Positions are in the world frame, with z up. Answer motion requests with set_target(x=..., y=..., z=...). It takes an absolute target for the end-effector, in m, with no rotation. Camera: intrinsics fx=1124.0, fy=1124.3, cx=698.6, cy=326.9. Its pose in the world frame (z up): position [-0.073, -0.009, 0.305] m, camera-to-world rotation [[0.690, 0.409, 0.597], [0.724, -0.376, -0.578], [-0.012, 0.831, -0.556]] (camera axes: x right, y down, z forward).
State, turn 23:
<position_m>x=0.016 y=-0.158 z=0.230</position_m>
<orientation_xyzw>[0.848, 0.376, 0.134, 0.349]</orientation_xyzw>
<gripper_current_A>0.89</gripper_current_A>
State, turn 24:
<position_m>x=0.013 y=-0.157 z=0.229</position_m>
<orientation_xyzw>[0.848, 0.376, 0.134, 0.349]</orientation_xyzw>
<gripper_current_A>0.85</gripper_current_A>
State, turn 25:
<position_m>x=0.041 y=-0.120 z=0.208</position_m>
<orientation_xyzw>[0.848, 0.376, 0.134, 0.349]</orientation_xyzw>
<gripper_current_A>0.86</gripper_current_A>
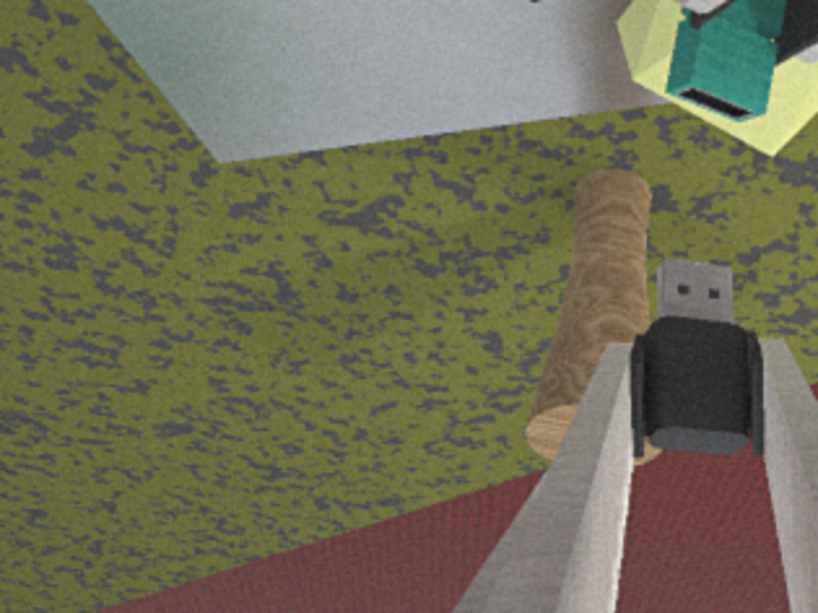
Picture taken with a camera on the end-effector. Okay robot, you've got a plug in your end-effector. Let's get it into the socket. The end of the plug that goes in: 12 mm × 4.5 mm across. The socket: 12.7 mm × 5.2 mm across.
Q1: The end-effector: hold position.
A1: set_target(x=0.041, y=-0.120, z=0.208)
